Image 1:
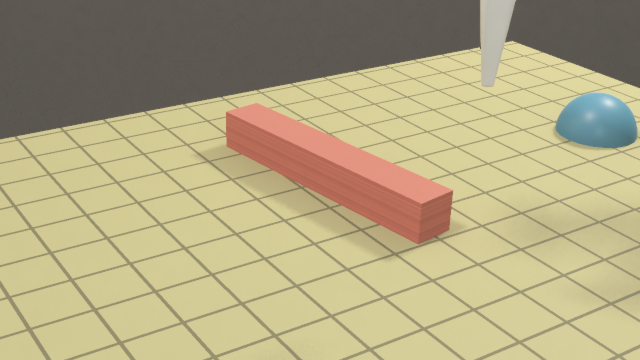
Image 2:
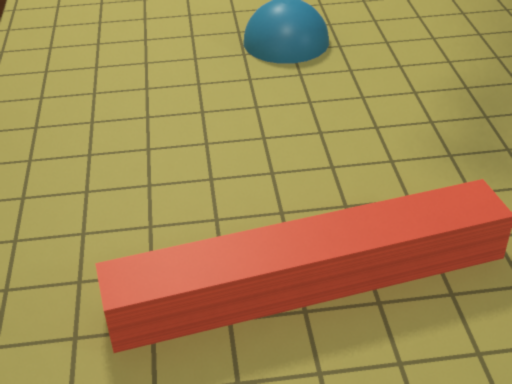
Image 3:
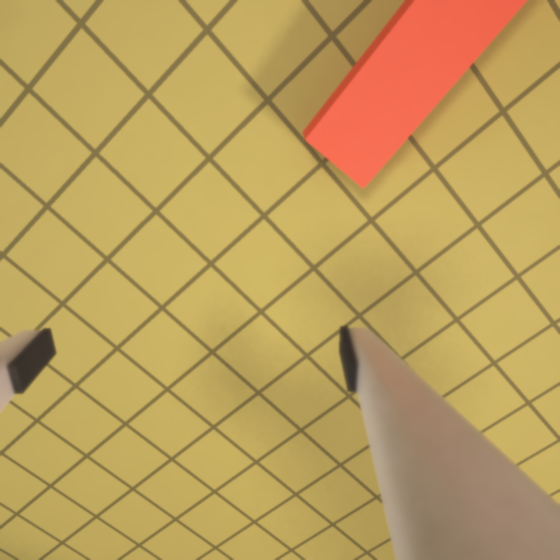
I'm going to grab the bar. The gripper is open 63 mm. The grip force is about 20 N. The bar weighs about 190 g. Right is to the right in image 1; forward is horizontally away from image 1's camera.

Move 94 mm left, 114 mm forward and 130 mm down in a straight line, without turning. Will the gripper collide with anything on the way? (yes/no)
yes
